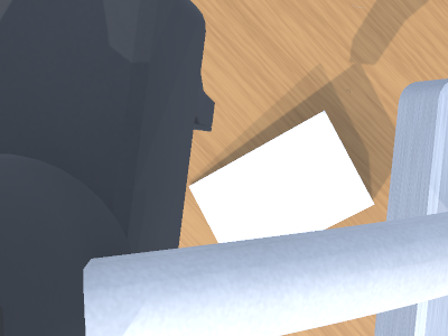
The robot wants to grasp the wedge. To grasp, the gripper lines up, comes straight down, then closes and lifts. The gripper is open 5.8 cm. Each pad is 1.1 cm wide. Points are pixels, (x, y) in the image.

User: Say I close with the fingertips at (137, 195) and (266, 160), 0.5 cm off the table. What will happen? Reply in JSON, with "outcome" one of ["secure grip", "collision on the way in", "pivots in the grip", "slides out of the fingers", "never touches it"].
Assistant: {"outcome": "collision on the way in"}
